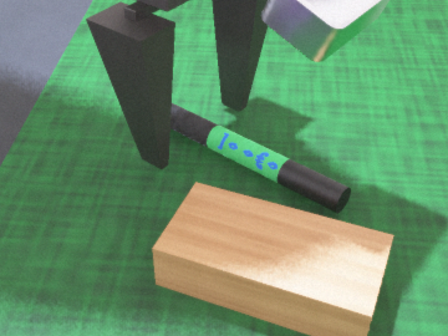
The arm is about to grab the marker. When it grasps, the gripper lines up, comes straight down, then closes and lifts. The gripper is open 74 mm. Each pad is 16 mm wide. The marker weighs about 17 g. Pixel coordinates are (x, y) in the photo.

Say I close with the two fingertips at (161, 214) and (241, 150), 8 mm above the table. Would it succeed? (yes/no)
no
